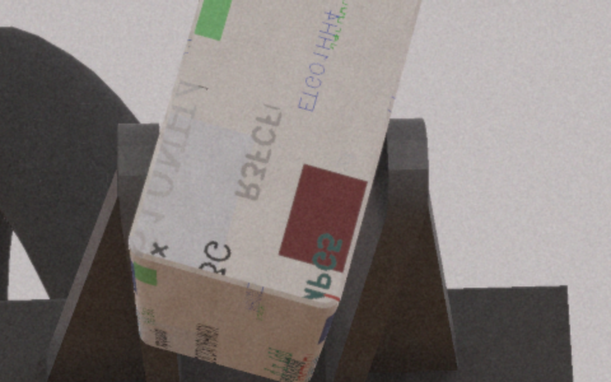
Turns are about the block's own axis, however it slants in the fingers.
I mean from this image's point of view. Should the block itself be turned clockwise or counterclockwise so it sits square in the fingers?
counterclockwise
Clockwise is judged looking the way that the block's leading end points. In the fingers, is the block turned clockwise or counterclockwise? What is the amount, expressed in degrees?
counterclockwise, 17.3°
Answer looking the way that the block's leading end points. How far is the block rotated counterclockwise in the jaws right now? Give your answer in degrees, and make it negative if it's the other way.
17.3
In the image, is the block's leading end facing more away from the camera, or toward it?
toward
